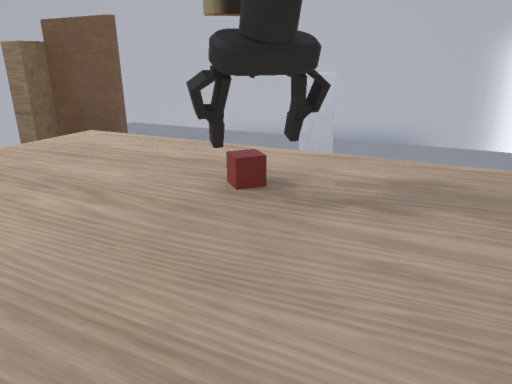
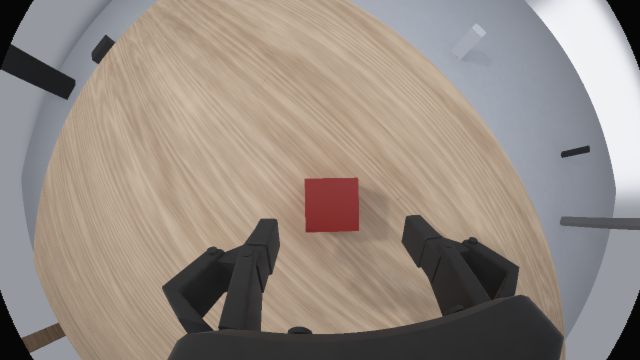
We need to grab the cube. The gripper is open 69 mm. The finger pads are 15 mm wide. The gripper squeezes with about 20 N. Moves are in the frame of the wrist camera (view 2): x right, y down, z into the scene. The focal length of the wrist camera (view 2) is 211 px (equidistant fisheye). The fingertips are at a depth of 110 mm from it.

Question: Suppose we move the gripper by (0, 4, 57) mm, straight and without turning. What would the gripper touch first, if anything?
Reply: The table

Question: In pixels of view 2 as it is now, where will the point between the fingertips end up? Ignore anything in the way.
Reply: (334, 220)

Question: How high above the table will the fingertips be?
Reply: -8 mm

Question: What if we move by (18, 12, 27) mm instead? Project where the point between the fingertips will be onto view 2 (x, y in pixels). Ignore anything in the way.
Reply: (365, 239)

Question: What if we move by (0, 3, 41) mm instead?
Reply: (337, 223)
